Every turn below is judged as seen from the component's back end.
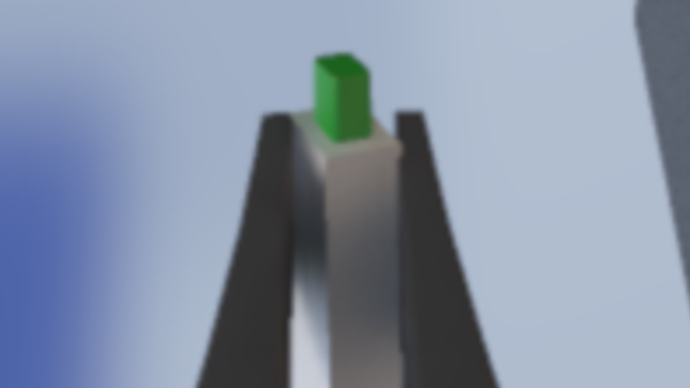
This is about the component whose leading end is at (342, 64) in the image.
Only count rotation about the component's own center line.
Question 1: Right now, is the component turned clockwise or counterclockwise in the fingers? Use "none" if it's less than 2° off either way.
Clockwise

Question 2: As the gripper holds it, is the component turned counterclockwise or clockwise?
Clockwise
